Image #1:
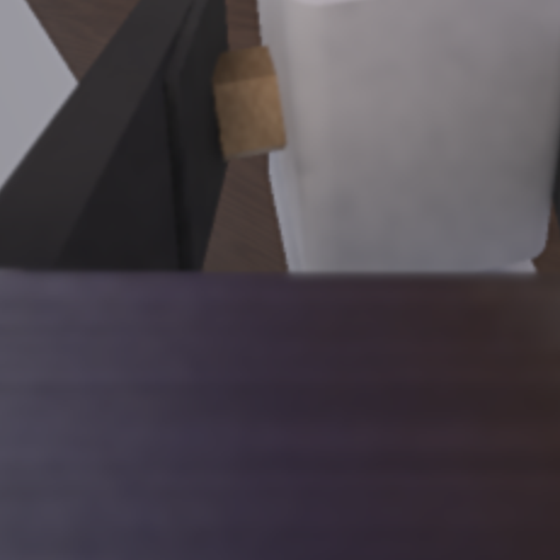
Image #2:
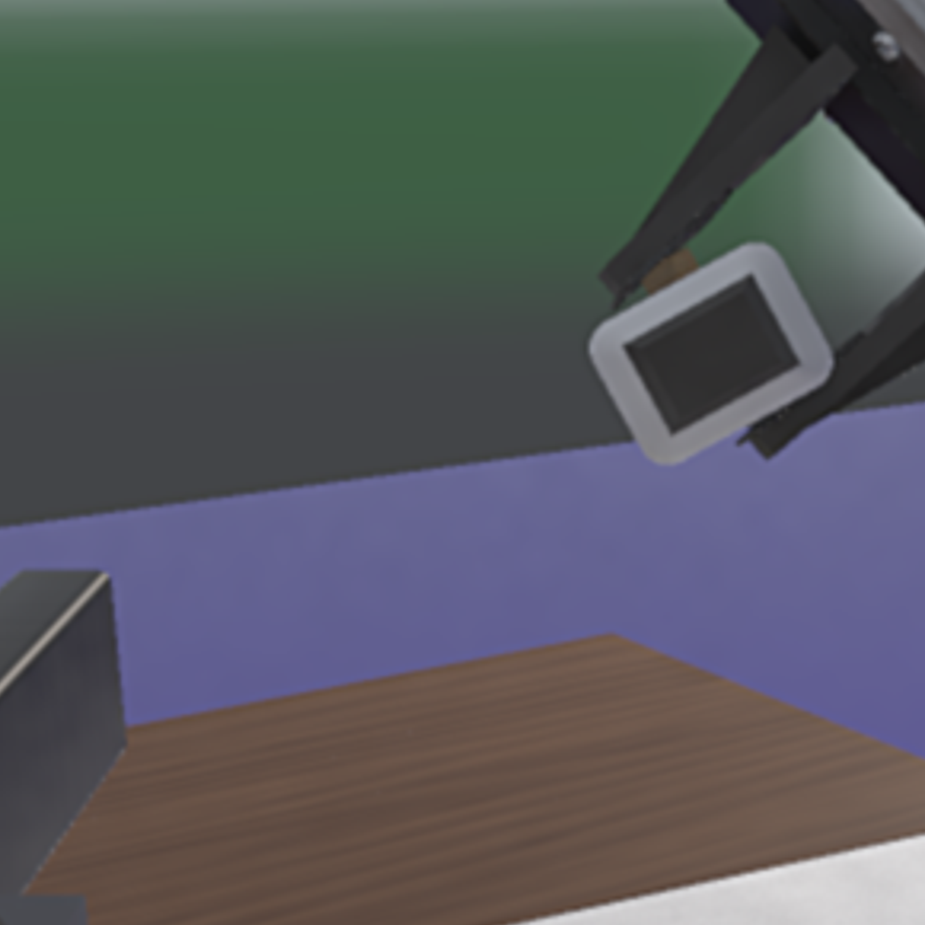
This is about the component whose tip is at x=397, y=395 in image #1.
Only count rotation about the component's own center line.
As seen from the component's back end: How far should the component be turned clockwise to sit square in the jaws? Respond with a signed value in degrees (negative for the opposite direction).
14
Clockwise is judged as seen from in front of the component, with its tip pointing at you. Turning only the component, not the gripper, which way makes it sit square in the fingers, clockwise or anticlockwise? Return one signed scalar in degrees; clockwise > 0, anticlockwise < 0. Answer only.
-14
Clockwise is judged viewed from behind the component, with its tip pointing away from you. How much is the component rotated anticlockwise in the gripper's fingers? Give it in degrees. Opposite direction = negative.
14
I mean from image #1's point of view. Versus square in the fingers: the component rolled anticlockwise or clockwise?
anticlockwise
